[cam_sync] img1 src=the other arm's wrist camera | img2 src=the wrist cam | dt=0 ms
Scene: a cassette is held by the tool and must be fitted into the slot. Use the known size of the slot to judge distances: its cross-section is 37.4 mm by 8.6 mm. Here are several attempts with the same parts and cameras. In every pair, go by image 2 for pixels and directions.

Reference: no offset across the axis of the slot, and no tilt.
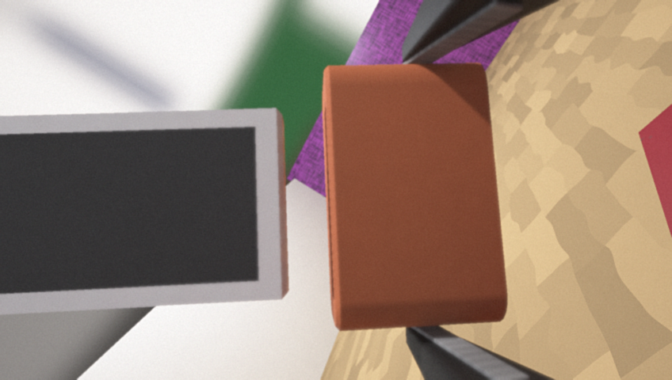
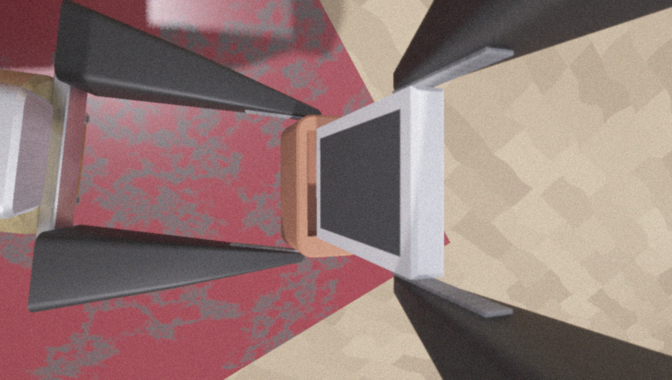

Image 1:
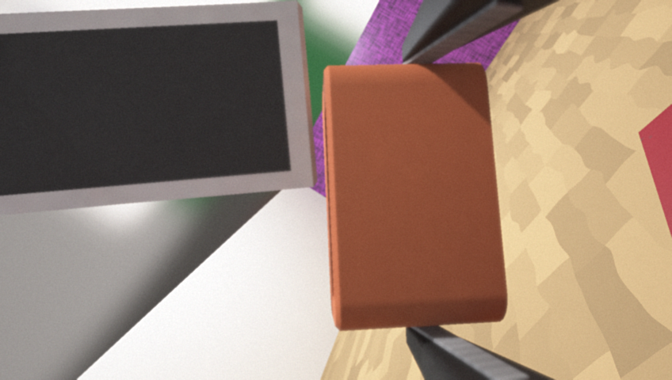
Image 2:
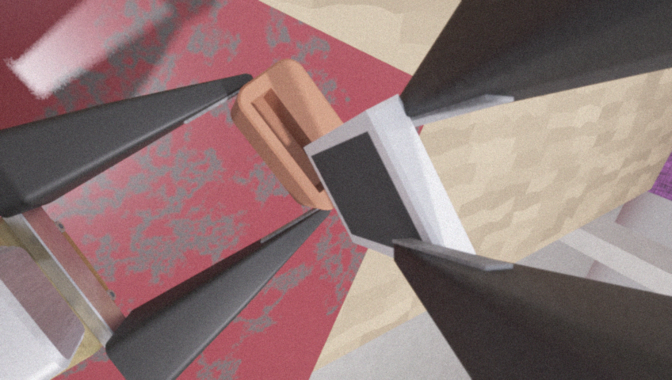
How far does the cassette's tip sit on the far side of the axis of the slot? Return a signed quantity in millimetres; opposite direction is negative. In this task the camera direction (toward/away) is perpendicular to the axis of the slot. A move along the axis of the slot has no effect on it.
10.7
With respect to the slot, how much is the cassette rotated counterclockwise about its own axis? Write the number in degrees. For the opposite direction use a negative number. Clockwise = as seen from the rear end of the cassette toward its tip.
-11
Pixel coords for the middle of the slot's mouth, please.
(295, 141)

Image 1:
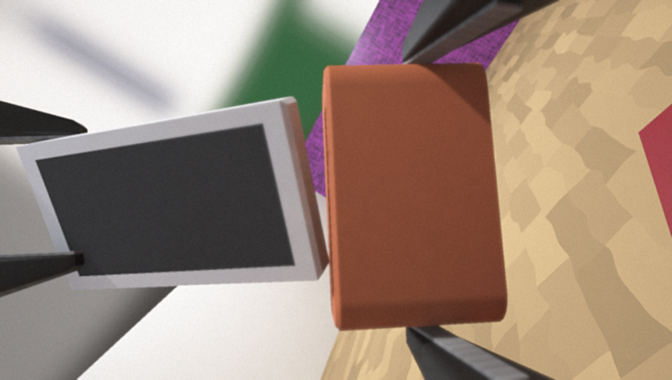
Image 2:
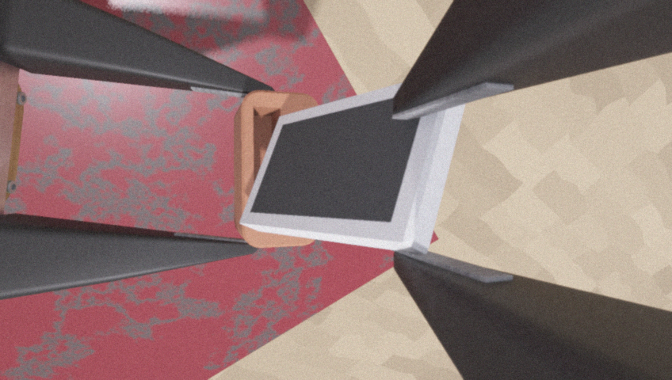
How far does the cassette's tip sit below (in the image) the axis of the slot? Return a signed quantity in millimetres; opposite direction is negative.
2.3
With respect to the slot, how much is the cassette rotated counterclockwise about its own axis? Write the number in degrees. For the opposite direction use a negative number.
-23
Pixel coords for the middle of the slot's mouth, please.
(267, 165)

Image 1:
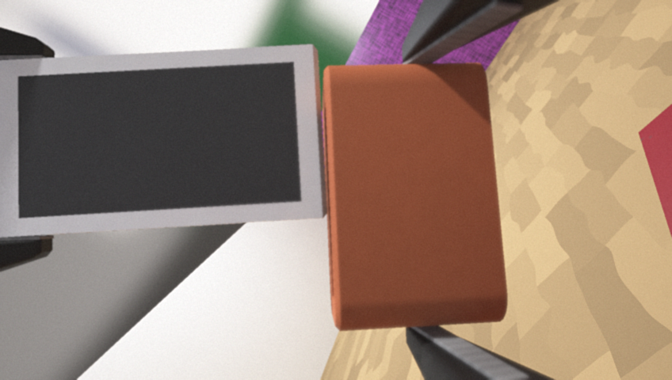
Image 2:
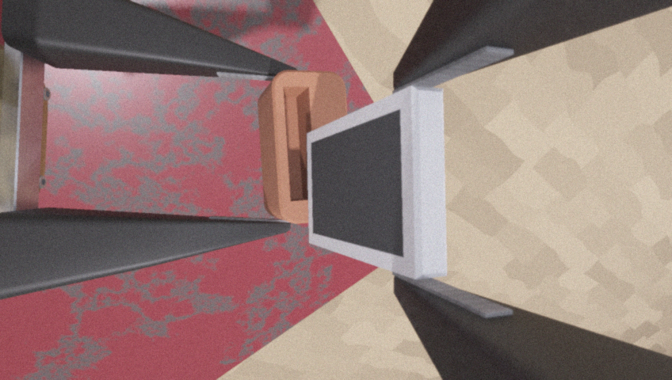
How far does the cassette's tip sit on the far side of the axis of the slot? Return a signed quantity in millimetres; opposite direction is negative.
2.9
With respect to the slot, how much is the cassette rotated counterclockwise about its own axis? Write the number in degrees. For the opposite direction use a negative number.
-3
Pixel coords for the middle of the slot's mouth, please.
(299, 143)
